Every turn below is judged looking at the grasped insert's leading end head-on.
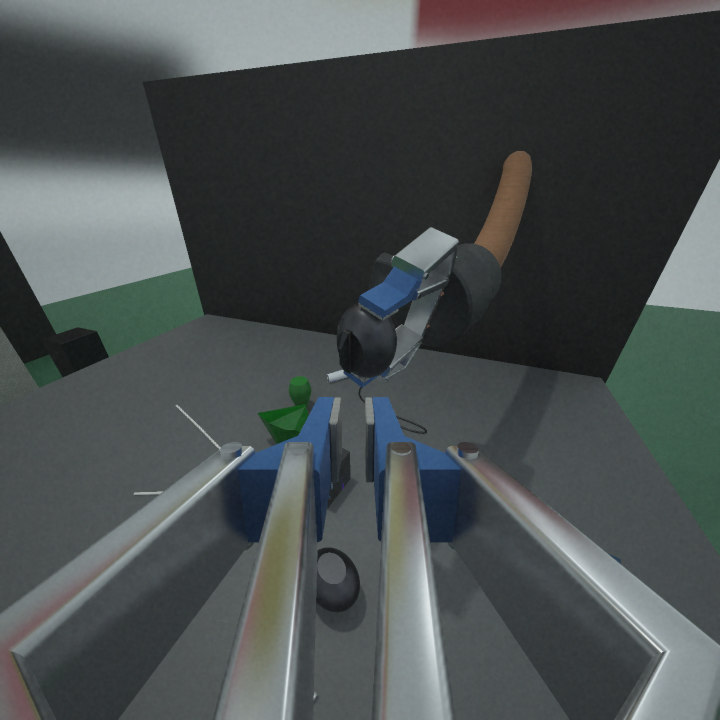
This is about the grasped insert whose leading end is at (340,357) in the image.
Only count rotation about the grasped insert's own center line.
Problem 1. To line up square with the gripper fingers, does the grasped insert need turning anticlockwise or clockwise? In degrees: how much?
15° clockwise
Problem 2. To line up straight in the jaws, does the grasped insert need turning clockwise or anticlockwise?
clockwise
